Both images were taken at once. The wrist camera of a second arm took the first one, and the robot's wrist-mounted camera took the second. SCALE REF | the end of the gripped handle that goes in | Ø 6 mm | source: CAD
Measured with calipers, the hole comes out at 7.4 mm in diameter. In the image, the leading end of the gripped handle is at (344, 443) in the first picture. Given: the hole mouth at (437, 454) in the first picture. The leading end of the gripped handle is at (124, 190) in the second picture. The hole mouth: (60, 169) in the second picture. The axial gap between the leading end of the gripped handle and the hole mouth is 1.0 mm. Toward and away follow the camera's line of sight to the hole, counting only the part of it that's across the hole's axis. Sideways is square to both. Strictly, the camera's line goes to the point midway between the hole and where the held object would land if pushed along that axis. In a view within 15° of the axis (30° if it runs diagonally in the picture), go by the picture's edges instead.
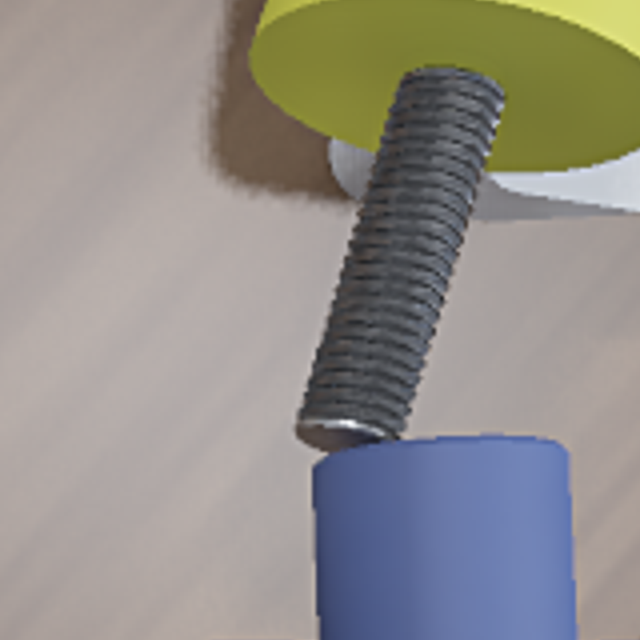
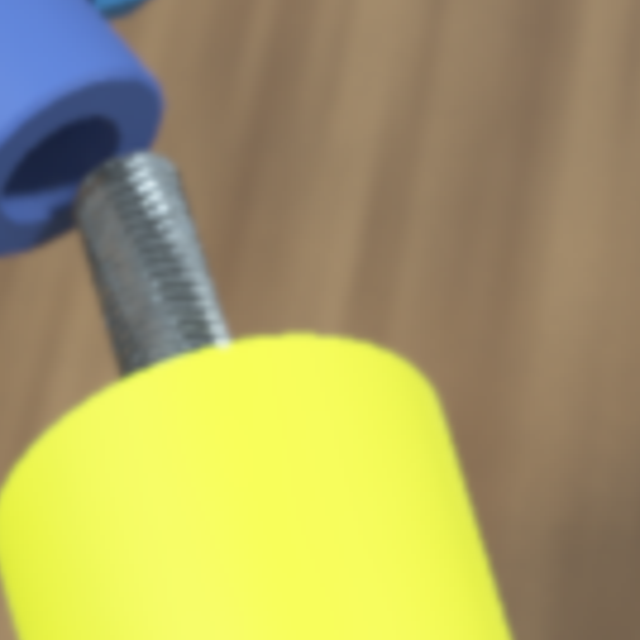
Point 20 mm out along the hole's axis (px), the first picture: (422, 108)
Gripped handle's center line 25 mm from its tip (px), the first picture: (465, 45)
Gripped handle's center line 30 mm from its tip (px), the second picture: (245, 601)
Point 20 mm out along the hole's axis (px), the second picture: (256, 412)
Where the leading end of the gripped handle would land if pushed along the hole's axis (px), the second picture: (115, 178)
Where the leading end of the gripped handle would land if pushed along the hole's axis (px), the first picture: (345, 460)
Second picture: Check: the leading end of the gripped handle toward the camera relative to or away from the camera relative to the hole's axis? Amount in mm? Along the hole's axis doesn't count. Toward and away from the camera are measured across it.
Away, 4.3 mm
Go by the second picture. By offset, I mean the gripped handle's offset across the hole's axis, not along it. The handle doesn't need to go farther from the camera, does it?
No, it doesn't.
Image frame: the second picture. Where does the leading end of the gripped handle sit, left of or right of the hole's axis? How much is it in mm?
Right, 1.9 mm
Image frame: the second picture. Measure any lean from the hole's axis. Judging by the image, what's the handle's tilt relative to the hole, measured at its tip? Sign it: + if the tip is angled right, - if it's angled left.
15°
